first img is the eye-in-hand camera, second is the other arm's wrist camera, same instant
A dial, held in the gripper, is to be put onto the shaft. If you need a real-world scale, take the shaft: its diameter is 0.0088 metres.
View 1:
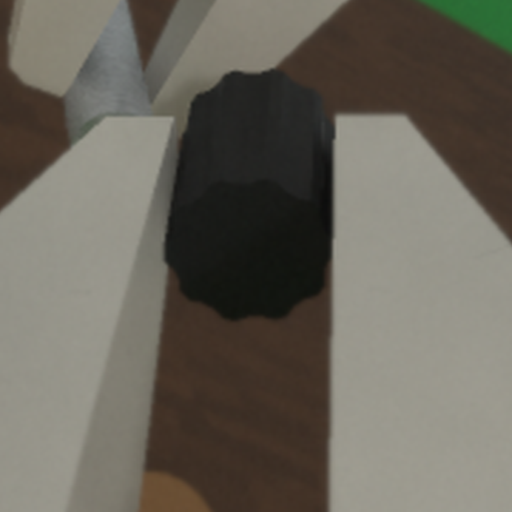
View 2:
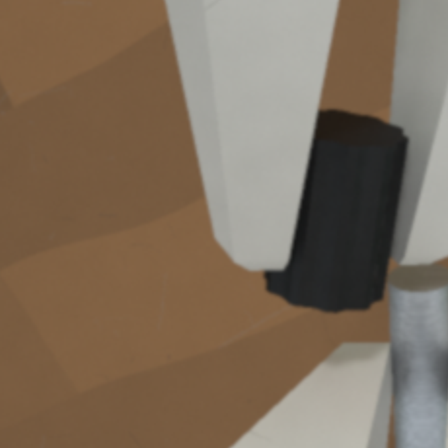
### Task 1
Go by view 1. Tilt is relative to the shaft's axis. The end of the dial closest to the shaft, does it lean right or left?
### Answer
It leans right.
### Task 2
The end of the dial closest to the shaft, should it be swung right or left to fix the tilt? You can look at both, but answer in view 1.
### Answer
It should be swung left.
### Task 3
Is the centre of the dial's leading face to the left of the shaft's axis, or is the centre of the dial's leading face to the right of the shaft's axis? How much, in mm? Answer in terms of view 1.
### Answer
14 mm right
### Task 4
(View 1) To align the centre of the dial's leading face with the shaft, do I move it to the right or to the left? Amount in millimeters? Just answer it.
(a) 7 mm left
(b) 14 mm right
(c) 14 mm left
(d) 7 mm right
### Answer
c
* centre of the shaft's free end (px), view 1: (115, 150)
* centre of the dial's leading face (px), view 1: (259, 135)
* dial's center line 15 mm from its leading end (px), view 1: (252, 216)
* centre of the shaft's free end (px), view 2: (420, 276)
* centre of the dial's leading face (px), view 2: (323, 287)
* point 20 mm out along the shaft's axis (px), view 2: (415, 135)
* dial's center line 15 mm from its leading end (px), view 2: (339, 174)
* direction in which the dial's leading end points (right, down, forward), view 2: [-0.18, 0.90, 0.39]
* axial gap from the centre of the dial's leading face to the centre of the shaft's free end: 3 mm
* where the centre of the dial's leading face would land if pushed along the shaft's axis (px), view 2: (325, 306)
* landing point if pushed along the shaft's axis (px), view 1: (254, 122)
